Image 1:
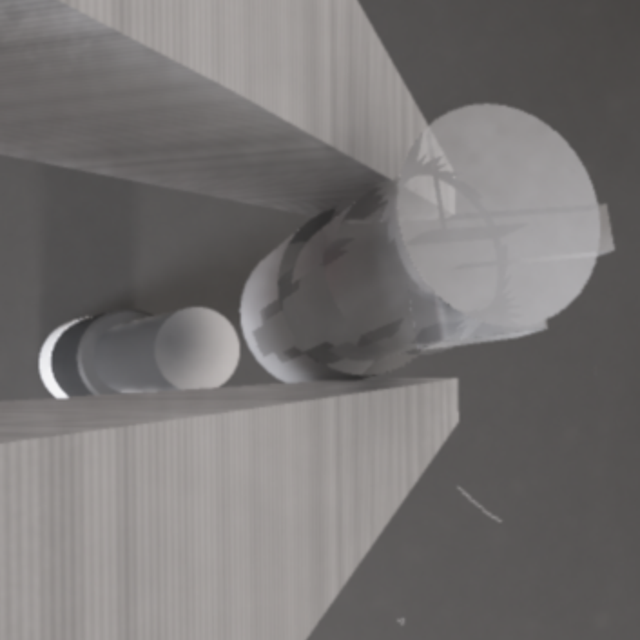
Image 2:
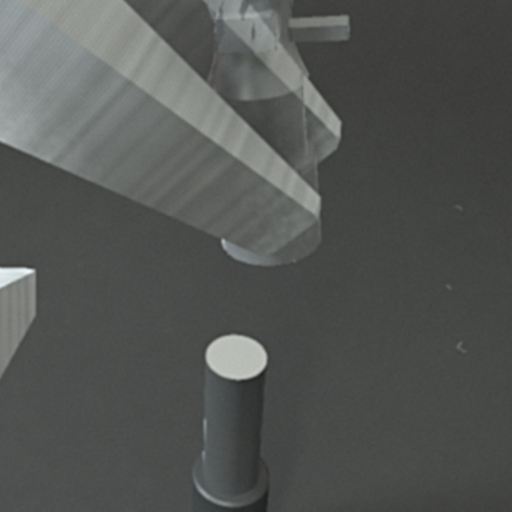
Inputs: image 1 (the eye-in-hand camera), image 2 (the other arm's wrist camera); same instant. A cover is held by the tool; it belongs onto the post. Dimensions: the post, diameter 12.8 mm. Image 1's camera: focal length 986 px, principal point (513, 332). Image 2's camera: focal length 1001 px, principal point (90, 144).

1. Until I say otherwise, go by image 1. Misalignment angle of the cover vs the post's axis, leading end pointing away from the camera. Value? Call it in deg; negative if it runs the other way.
8
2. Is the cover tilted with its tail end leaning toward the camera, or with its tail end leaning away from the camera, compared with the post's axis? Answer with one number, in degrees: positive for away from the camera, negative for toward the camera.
-8
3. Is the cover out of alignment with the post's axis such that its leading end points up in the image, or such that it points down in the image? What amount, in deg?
6° down
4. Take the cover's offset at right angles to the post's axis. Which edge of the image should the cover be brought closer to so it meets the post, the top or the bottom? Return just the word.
bottom
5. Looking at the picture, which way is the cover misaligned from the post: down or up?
Up
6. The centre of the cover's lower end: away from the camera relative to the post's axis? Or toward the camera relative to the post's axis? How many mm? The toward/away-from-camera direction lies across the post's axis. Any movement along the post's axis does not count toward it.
6 mm away
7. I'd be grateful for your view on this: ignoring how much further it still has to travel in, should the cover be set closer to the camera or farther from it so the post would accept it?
closer
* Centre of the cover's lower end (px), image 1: (315, 315)
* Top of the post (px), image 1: (198, 349)
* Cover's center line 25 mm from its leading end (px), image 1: (381, 279)
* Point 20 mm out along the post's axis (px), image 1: (246, 343)
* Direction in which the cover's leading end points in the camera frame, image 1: [-0.46, 0.13, 0.88]
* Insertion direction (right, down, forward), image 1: [-0.58, 0.05, 0.81]
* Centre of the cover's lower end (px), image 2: (271, 239)
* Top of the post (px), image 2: (236, 356)
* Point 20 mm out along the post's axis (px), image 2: (239, 285)
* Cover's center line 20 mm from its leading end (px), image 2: (263, 149)
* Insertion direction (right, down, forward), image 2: [0.05, 0.83, 0.55]
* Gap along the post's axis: 31 mm
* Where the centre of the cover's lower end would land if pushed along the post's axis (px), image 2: (263, 351)
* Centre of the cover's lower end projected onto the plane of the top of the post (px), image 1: (231, 328)
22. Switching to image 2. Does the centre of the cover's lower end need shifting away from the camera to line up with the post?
No
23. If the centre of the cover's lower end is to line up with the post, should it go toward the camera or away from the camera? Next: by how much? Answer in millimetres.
2 mm toward
